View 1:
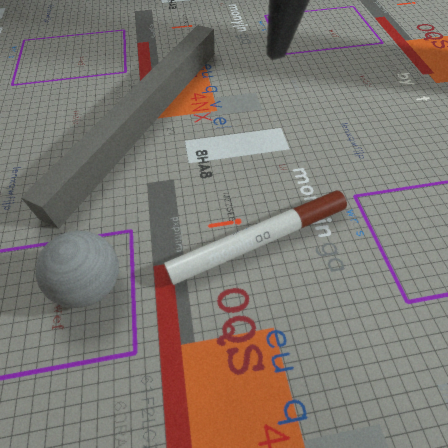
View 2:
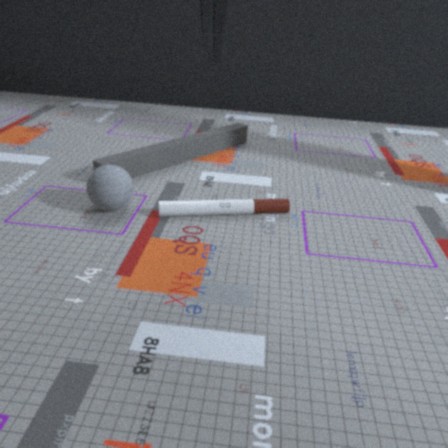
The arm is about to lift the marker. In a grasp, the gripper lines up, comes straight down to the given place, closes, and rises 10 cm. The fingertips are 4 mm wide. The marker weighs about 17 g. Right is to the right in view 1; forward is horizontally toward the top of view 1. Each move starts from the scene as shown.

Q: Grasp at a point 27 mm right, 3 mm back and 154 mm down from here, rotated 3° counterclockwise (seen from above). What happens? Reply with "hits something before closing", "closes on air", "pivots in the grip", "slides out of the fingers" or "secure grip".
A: secure grip

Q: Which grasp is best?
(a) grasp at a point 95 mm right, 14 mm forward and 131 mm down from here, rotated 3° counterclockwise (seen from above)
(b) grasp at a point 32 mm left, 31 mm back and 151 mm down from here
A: (b)

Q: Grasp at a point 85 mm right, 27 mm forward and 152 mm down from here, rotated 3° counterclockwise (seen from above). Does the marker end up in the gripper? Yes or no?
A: Yes

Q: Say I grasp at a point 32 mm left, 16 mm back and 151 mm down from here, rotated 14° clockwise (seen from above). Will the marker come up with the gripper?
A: Yes
